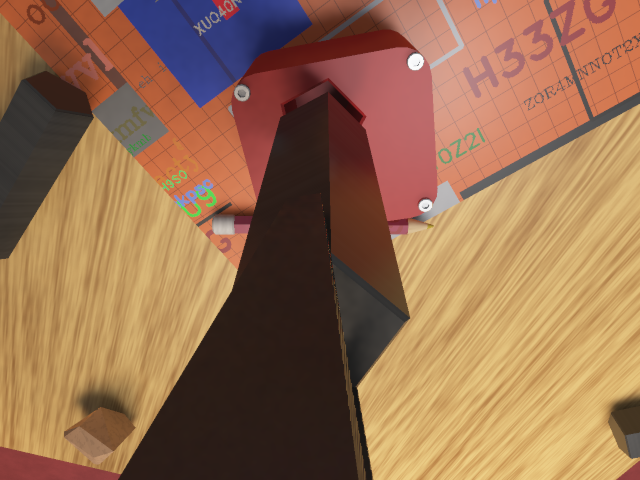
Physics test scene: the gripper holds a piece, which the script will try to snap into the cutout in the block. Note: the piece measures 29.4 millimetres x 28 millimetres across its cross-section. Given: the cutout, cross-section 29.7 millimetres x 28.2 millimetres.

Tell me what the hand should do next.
It's lined up and straight, so push it straight in.
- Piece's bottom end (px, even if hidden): (321, 135)
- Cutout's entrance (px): (321, 123)
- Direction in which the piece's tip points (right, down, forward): [0.01, -0.52, 0.86]
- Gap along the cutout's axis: 13.8 mm
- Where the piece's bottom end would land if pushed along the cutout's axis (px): (321, 123)
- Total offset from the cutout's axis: 0.1 mm
